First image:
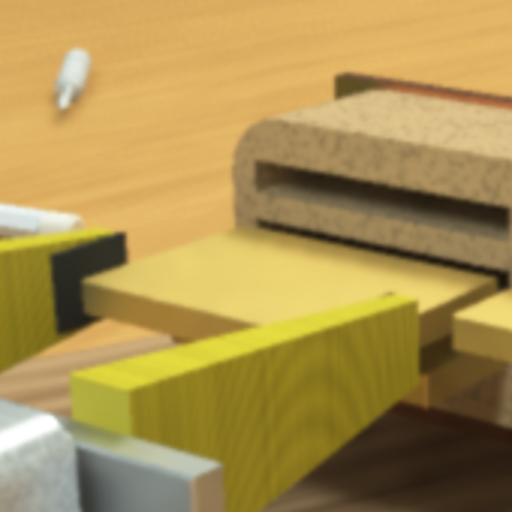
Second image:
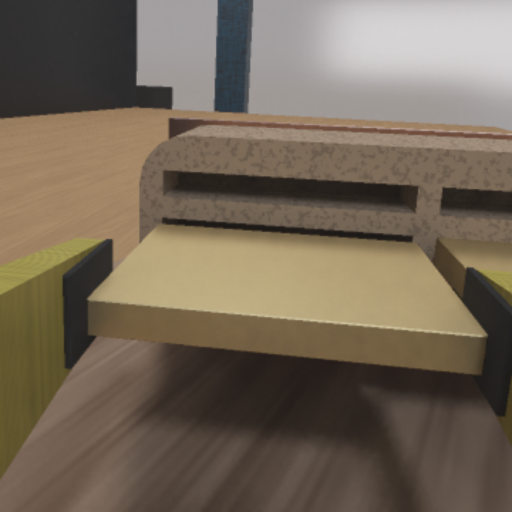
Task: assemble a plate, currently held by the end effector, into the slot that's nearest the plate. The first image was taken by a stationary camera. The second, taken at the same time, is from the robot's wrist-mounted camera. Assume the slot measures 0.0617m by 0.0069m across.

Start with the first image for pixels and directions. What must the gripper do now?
It's lined up and straight, so guide it straight in.
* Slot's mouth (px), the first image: (378, 260)
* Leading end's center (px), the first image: (365, 266)
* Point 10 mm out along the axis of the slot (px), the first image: (346, 272)
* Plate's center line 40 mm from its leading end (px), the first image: (226, 322)
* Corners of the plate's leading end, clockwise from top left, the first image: (244, 224), (497, 278), (496, 311), (245, 255)
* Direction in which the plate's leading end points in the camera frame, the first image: [0.52, -0.30, 0.80]
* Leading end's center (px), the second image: (282, 245)
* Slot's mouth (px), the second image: (283, 239)
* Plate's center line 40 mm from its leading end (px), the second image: (278, 322)
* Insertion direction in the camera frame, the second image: [0.12, -0.18, 0.98]
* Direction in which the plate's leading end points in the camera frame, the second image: [0.12, -0.18, 0.98]
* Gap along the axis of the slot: 4.1 mm
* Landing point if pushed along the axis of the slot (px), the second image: (283, 240)
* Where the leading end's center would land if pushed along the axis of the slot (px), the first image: (378, 261)

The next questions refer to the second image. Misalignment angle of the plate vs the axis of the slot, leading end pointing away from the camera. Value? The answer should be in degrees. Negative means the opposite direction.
0
